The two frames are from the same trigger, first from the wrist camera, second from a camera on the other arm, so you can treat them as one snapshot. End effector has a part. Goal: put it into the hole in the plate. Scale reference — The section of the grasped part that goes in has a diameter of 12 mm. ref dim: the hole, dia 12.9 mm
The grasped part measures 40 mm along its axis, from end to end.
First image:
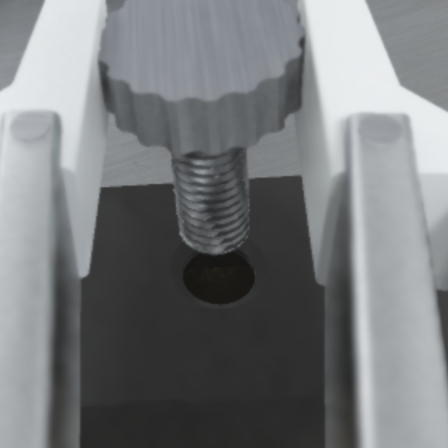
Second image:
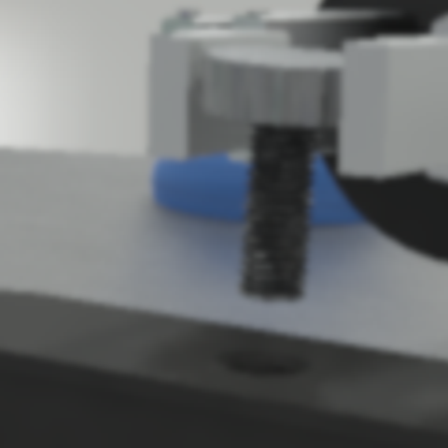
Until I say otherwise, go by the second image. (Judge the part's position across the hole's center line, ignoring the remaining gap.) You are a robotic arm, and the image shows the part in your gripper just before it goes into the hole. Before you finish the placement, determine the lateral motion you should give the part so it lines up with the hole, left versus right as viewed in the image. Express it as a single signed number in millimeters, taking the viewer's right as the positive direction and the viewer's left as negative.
-1 mm

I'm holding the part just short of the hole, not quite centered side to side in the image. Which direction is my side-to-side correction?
Leftward.

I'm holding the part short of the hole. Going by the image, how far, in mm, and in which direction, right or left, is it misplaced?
1 mm, right

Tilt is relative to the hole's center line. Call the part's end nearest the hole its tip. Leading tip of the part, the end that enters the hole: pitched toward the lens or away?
Away

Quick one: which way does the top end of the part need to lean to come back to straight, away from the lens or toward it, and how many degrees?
Away from the lens, 2°

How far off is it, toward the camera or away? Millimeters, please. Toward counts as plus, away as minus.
-1 mm

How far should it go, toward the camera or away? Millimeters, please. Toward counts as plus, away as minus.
+1 mm

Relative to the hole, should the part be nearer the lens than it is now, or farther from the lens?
Nearer
